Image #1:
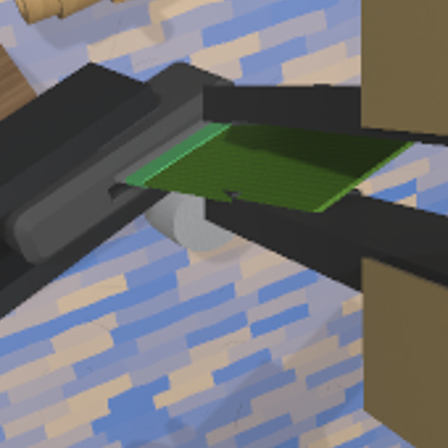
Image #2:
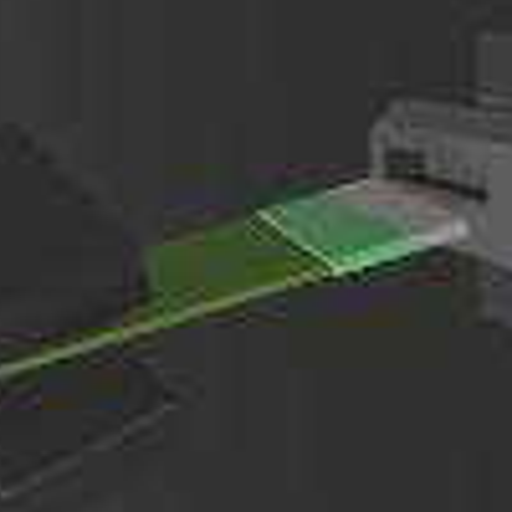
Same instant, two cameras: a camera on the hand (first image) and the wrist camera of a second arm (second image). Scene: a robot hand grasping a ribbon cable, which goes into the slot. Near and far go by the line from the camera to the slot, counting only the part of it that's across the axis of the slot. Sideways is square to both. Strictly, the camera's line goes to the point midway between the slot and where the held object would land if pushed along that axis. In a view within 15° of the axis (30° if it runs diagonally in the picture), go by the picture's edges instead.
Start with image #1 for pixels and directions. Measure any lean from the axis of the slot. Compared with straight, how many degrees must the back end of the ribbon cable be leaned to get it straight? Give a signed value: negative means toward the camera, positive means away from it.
+12°
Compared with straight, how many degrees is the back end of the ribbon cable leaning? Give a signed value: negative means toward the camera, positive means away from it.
-12°
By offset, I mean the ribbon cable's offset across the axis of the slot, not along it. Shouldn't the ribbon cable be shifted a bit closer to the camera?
No
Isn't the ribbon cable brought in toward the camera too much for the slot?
Yes
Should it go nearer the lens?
No
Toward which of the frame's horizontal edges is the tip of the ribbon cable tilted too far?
Toward the bottom edge
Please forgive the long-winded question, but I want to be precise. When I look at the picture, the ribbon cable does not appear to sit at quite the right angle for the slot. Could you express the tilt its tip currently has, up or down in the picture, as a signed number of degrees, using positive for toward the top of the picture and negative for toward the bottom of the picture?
-10°
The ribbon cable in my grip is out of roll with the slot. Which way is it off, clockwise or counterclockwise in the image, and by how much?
Clockwise, by 2°.
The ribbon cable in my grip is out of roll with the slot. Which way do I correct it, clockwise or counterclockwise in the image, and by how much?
Counterclockwise, by 2°.
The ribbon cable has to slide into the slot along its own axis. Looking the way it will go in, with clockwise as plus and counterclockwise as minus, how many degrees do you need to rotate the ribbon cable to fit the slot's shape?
-2°
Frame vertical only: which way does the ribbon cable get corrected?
Toward the bottom
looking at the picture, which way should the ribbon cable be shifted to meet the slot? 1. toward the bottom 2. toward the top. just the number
1
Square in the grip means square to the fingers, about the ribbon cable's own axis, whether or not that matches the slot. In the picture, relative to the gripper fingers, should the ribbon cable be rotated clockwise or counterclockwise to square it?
It should be rotated clockwise.
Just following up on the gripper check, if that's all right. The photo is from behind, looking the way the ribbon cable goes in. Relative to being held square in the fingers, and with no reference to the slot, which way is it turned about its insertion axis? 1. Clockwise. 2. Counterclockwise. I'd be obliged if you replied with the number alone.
2
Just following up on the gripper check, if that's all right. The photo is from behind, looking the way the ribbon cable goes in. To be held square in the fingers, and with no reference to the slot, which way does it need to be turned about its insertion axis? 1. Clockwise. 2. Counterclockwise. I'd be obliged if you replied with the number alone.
1
